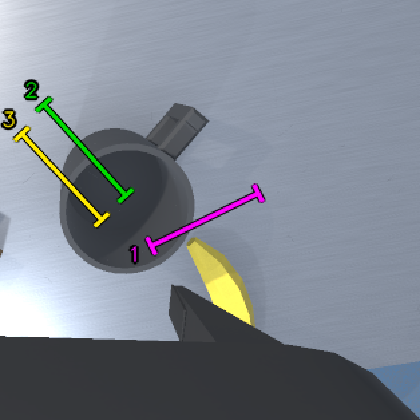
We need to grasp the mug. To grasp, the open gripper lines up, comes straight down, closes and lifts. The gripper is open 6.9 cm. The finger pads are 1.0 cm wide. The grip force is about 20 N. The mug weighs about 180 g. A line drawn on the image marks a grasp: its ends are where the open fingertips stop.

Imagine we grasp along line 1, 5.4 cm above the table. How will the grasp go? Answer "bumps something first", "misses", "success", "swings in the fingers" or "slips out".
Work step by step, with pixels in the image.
Open fingertips: (151, 246) and (258, 193)
Way in: a finger hits the mug at (156, 258).
Answer: bumps something first
